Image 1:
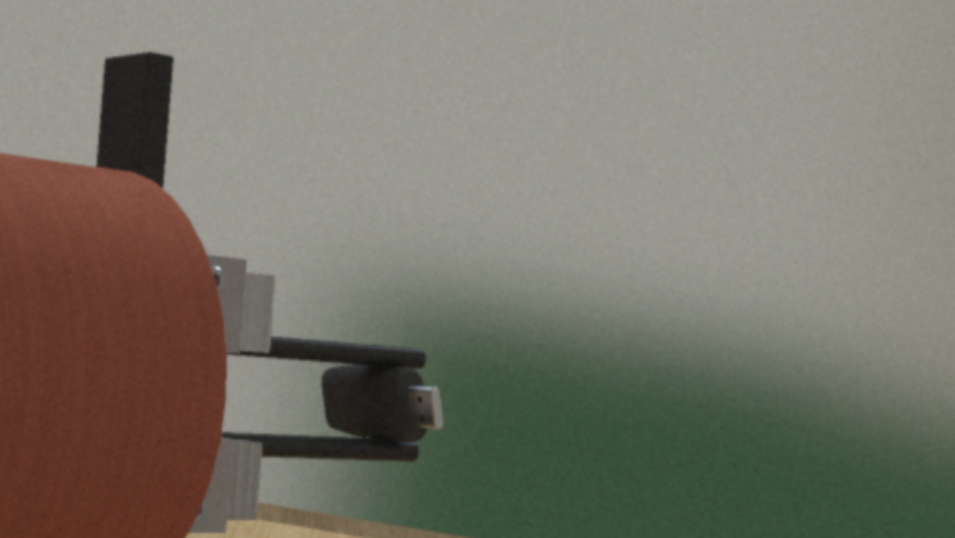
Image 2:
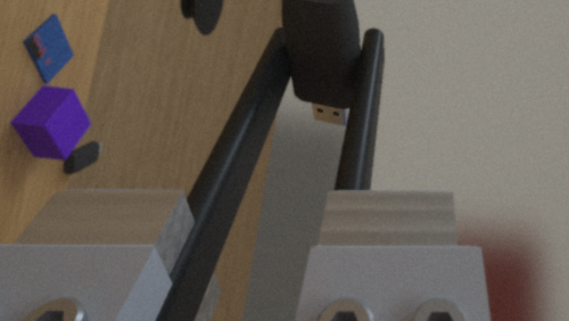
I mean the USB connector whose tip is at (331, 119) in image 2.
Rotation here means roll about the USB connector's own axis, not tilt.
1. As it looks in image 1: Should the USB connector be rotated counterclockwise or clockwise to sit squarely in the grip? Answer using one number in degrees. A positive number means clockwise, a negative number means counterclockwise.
+15.5

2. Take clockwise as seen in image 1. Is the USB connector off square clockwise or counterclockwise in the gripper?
Counterclockwise

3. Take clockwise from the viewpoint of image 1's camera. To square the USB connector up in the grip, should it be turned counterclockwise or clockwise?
Clockwise
